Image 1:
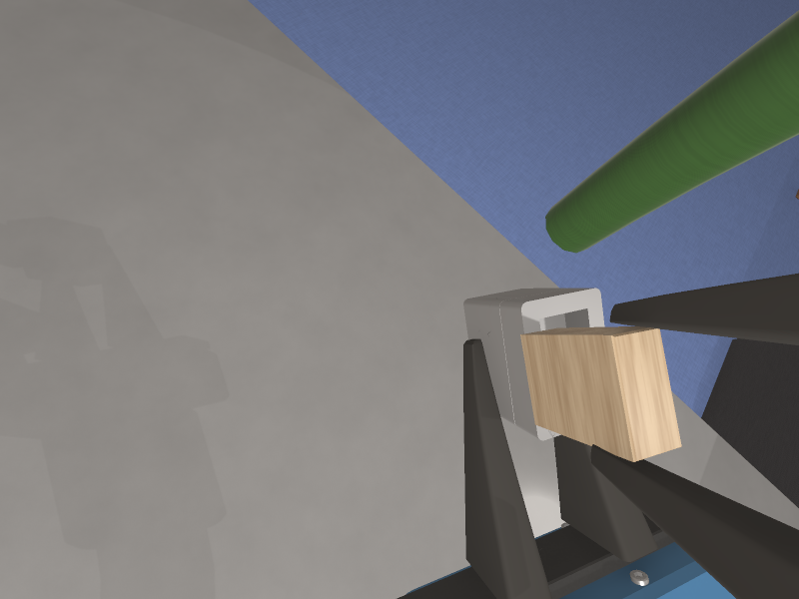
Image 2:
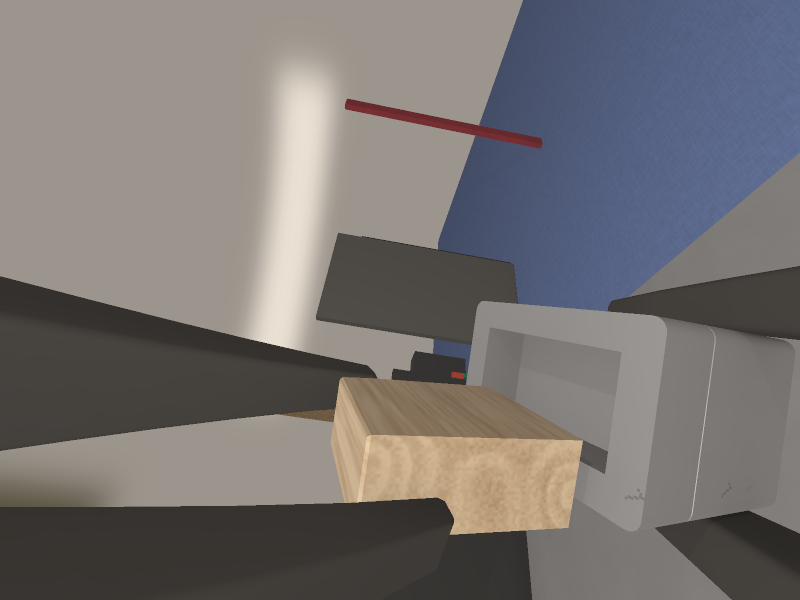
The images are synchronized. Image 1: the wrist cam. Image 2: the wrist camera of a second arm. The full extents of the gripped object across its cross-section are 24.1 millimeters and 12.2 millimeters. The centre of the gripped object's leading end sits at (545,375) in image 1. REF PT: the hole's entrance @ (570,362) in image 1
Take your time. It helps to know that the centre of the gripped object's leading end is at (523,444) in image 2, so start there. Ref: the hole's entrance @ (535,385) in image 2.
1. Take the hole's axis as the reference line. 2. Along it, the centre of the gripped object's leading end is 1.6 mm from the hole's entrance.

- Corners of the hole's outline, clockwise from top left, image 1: (539,318), (587,308), (598,404), (552,418)
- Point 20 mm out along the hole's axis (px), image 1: (634,379)
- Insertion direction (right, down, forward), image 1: [-0.29, -0.02, 0.96]
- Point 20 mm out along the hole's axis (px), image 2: (434,379)
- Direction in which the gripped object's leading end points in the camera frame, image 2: [0.95, 0.13, 0.29]
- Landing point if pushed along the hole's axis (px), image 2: (531,444)
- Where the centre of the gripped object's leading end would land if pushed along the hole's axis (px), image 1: (541,373)
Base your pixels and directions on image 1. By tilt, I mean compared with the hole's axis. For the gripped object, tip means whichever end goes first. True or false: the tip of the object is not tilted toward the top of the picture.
True
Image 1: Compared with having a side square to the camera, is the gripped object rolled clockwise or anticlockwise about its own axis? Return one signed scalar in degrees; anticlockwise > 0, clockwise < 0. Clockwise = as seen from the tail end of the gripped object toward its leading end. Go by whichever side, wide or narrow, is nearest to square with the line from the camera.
18.5
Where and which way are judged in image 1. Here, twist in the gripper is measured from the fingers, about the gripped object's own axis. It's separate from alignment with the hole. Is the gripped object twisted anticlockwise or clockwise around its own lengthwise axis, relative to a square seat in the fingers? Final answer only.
Anticlockwise
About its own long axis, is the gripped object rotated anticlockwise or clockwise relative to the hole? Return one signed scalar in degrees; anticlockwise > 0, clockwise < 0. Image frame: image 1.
-2.4
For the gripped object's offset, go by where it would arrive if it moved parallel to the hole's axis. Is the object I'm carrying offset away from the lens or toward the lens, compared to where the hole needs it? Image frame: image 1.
It's offset toward the lens.
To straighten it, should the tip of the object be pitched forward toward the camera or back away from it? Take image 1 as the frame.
The tip should be pitched forward toward the camera.
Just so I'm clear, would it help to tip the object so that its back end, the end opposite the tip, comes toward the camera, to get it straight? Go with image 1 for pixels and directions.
No
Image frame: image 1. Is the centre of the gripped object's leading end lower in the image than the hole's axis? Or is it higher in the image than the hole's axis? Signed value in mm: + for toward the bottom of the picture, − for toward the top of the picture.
5
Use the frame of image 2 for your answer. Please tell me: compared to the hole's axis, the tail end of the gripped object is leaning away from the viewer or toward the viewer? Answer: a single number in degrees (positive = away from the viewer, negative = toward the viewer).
6.6
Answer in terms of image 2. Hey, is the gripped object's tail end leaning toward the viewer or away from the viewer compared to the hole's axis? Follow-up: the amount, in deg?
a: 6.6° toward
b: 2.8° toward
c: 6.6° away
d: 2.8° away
c
